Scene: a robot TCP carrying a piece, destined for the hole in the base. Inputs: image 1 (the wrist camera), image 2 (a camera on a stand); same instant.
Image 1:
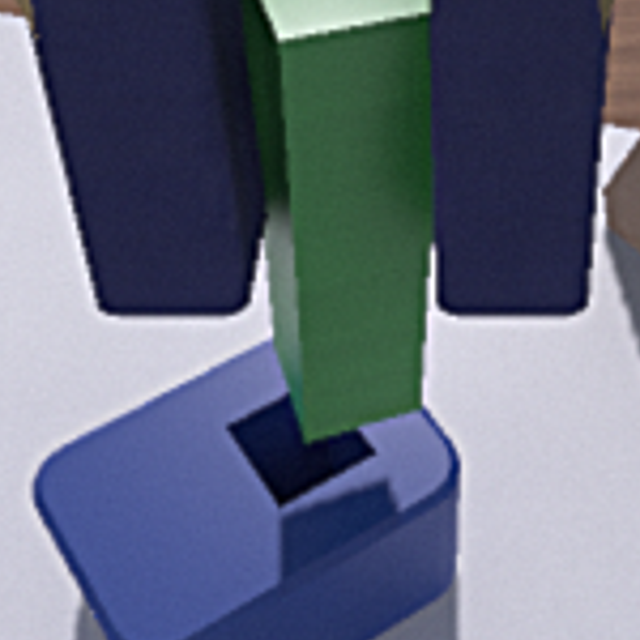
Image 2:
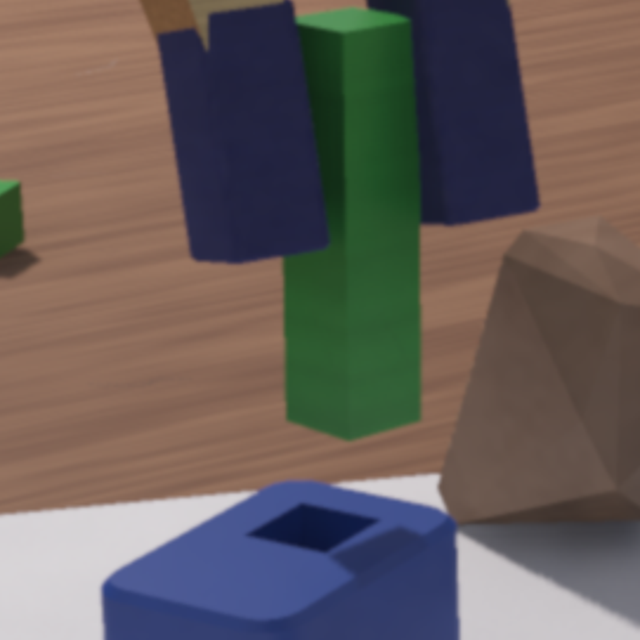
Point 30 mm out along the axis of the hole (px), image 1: x=265, y=222
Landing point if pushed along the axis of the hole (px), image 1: x=353, y=443

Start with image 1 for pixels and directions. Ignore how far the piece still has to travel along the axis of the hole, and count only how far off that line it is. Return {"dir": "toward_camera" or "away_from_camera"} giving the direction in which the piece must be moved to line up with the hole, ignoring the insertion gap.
{"dir": "away_from_camera"}

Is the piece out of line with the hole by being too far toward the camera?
Yes

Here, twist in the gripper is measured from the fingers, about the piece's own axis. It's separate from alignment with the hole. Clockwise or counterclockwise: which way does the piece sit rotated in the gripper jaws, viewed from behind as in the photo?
Counterclockwise

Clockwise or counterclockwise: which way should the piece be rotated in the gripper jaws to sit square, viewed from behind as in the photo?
Clockwise
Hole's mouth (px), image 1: x=300, y=440
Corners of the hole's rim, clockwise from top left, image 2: x=243, y=535, x=301, y=502, x=382, y=519, x=325, y=553
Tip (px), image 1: x=346, y=378
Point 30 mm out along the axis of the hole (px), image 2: x=300, y=240
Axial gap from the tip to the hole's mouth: 10.6 mm

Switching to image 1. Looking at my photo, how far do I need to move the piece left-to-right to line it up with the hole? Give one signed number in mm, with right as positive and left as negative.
-4.5 mm

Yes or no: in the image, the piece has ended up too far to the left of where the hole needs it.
No

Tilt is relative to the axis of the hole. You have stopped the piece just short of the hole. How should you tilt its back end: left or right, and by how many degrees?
Left, 3°
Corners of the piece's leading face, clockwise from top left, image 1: x=273, y=348, x=384, y=320, x=421, y=410, x=306, y=441
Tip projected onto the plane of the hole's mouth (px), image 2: x=358, y=520
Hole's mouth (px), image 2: x=313, y=527

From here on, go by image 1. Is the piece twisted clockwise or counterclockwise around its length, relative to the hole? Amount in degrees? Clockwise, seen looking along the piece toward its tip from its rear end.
14° clockwise

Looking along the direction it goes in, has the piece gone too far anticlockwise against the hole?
No
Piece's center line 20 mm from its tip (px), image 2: x=351, y=225
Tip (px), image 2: x=353, y=420

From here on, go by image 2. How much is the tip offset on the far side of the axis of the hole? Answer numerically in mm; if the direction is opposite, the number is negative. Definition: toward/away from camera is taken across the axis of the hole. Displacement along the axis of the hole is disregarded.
1.3

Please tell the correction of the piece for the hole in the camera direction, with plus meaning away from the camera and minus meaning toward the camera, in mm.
-1.3 mm
